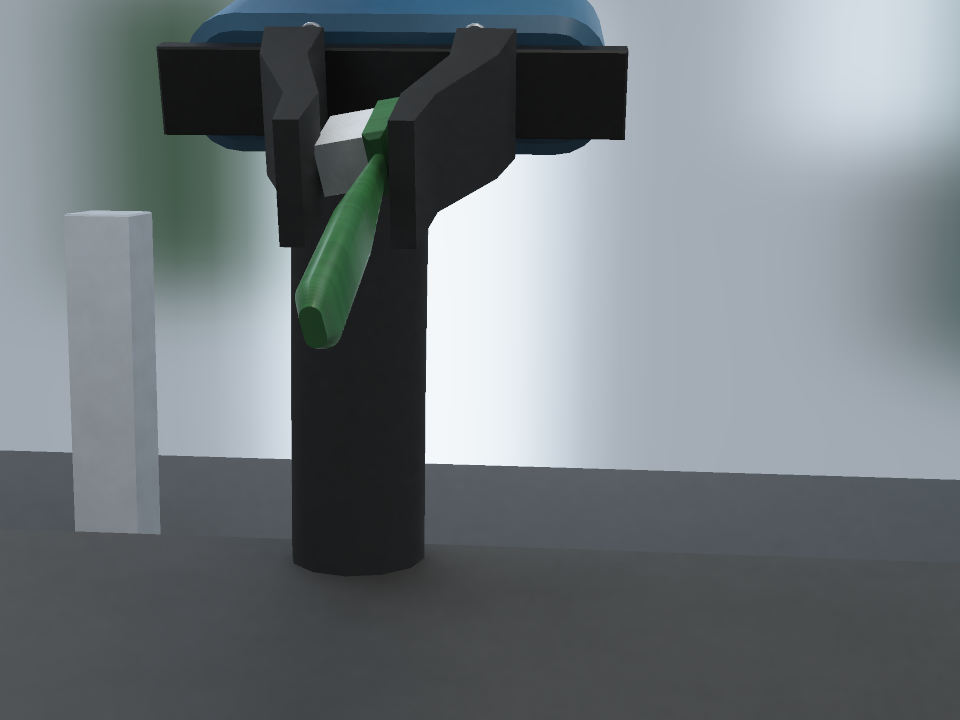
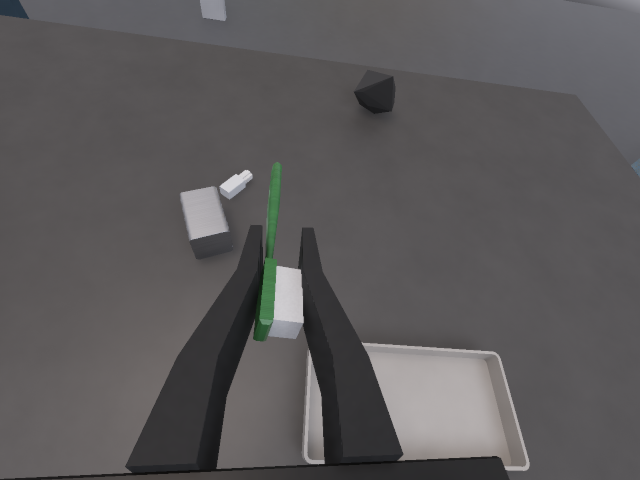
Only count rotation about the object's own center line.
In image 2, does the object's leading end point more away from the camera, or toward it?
away
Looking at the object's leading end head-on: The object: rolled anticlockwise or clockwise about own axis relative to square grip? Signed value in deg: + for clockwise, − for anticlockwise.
-11
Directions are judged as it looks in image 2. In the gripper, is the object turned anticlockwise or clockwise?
clockwise
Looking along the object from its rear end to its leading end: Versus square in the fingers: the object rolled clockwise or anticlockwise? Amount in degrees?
11° clockwise
